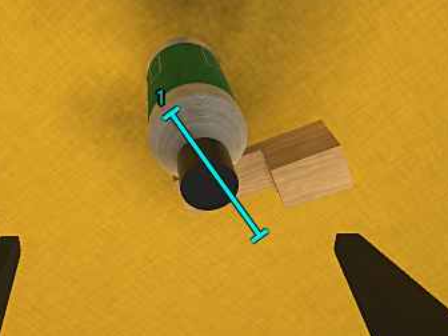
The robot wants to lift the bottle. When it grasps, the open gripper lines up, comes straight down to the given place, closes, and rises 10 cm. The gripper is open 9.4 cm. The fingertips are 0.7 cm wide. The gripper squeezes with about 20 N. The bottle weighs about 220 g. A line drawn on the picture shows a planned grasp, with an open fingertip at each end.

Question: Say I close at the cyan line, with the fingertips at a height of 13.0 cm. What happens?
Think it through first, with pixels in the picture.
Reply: Open fingertips: [171, 113] and [259, 235]
Way in: clear.
The fingers overlap it by 2.5 cm from their tips.
Width at the pads: 3.3 cm
Once gripped, the pads press on it head-on.
Weight: about 220 g
Center of mass: [190, 106], 0.1 cm horizontally from the middle of where it's gripped
The pads can hold that.
Answer: It's held firmly, and lifts cleanly.
